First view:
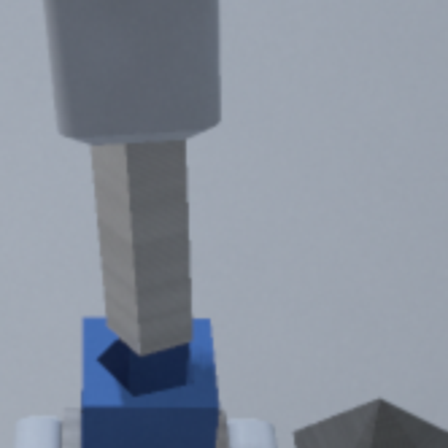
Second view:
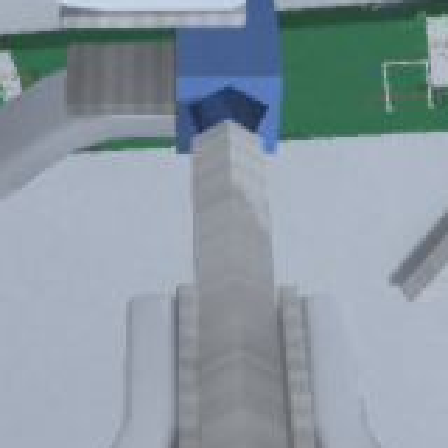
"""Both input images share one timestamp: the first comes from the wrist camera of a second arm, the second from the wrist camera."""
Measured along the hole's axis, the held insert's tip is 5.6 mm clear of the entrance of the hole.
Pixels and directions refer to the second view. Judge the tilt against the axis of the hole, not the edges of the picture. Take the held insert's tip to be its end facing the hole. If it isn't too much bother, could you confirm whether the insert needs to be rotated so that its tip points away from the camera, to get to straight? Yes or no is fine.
No
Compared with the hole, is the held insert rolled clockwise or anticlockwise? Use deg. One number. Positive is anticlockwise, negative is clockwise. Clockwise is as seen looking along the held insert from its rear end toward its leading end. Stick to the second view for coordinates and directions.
0
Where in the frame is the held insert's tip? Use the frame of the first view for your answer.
[153, 323]
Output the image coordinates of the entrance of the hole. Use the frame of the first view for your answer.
[148, 360]
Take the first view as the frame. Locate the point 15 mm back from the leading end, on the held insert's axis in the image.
[146, 208]
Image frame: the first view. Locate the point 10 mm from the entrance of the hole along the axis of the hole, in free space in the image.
[153, 288]
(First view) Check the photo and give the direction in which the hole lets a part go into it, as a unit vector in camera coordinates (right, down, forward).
[0.00, 0.78, 0.63]
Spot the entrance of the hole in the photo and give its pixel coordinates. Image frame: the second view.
[227, 116]
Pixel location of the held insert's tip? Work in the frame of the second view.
[226, 148]
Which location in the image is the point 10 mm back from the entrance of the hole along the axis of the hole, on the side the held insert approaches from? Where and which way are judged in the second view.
[230, 172]
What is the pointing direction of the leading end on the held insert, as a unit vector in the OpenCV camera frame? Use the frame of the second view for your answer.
[0.03, -0.63, 0.78]
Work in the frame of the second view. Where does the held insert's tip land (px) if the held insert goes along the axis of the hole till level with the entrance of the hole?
[225, 117]
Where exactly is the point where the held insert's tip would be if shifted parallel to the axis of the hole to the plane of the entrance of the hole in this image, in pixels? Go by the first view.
[151, 362]
